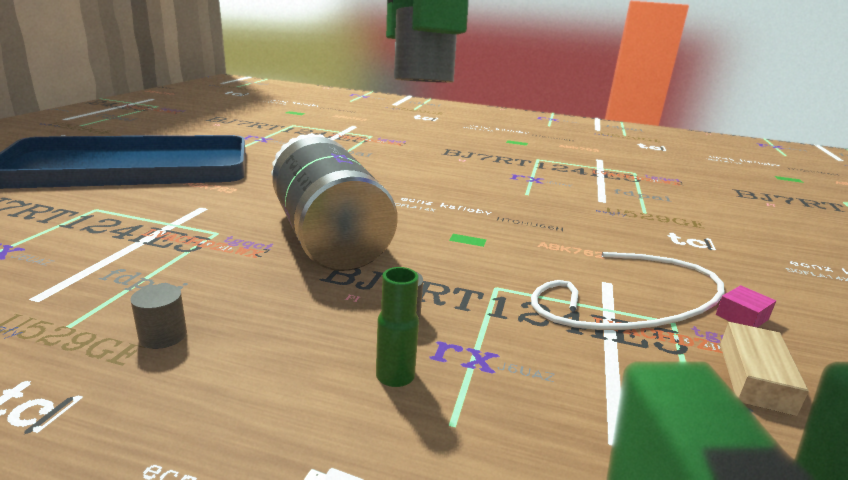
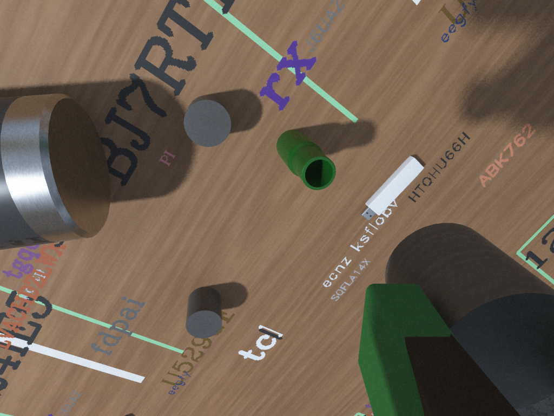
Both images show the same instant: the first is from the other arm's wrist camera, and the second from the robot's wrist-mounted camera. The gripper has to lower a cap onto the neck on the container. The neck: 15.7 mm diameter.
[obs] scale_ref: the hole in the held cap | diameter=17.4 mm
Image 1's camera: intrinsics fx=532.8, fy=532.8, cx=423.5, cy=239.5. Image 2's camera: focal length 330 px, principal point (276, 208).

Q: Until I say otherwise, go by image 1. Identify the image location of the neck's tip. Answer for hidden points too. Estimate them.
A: (400, 275)
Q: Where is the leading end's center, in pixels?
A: (423, 80)
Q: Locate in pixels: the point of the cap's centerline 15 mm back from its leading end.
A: (426, 38)
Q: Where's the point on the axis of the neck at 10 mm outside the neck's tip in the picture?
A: (401, 254)
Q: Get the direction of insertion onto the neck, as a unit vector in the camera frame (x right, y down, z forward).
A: [-0.06, 0.90, 0.43]
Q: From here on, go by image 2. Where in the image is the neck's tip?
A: (319, 173)
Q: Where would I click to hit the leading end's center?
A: (437, 270)
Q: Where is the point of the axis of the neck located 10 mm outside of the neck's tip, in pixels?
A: (326, 181)
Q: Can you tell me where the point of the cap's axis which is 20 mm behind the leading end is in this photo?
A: (494, 338)
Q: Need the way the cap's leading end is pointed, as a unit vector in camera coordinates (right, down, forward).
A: [0.00, -0.36, 0.93]
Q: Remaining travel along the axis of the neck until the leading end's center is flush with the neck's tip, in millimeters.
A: 82.4 mm
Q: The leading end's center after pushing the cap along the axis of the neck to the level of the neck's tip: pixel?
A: (320, 163)
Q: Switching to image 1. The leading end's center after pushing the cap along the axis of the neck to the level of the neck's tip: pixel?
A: (411, 274)
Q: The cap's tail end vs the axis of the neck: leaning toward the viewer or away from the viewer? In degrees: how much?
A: Away, 11°
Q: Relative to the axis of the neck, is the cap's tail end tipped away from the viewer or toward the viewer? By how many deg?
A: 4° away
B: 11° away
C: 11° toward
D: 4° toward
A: B
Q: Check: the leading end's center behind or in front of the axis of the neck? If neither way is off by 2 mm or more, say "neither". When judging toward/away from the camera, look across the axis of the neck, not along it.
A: neither
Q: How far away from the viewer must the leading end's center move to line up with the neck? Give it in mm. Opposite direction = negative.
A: -1.1
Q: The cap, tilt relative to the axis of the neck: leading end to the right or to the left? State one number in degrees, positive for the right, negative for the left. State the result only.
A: 1
